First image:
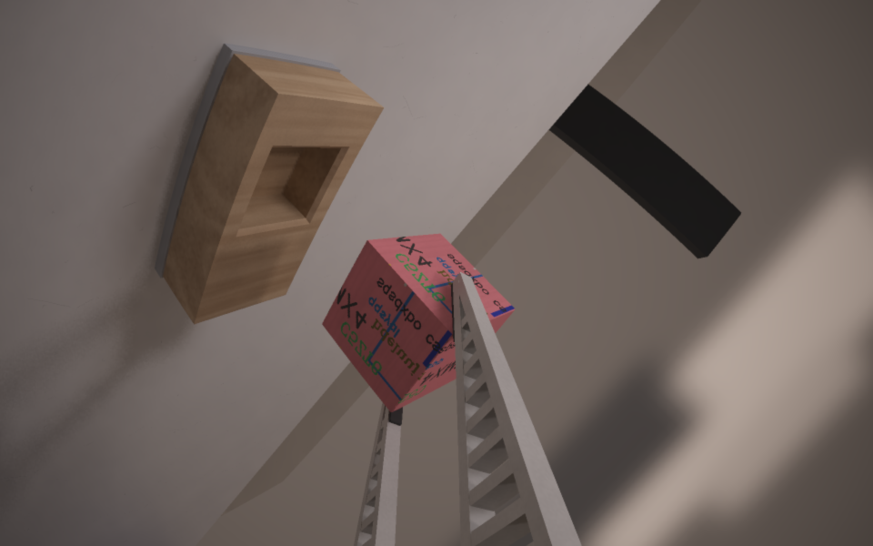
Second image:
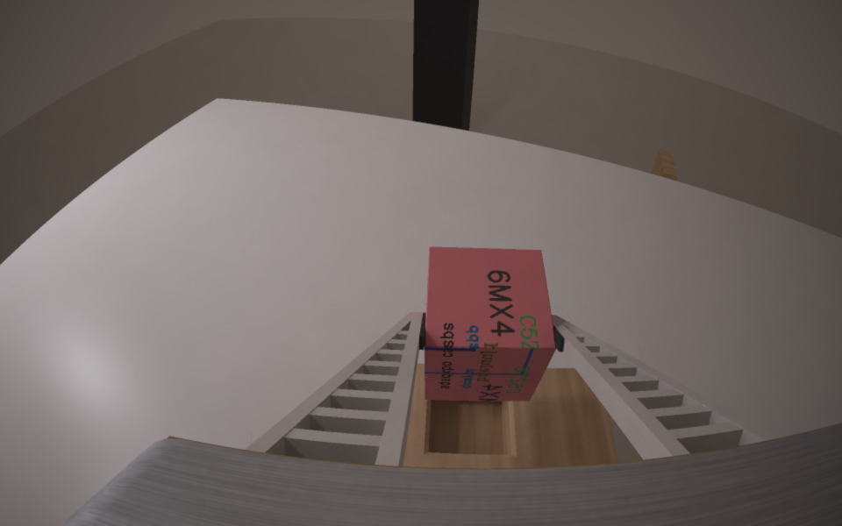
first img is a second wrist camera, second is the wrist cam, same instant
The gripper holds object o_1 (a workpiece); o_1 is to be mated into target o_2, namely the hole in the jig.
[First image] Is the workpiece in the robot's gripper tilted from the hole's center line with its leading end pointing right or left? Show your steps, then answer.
Leading end at (381, 277)
30 mm back along its center line: (437, 340)
If it were straight, that would be at (442, 338)
The difference has a component of 5.1 px left
At about 3.08 px/mm, that's 5.1 / 3.08 = 1.7 mm
Its tail end leans asin(1.7 / 30) = 3° that way, so its leading end points right
So: right
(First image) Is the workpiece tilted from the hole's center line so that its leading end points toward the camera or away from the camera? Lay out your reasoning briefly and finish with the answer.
Leading end at (381, 277)
30 mm back along its center line: (437, 340)
If it were straight, that would be at (442, 338)
The difference has a component of 1.6 px toward the camera
At about 0.46 px/mm, that's 1.6 / 0.46 = 3.5 mm
Its tail end leans asin(3.5 / 30) = 7° that way, so its leading end points away from the camera
So: away
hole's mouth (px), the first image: (293, 189)
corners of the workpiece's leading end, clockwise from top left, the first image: (366, 239), (439, 232), (393, 305), (321, 323)
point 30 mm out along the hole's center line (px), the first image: (339, 238)
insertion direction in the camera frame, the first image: [-0.70, -0.67, 0.25]
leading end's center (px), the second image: (476, 355)
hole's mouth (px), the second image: (470, 416)
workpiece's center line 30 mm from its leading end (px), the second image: (485, 310)
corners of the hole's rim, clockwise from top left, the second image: (432, 380), (507, 383), (512, 453), (428, 450)
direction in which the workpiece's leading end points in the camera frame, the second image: [0.01, 0.64, 0.77]
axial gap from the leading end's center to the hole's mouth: 54.1 mm
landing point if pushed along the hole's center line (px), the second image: (463, 421)
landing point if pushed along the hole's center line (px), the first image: (291, 183)
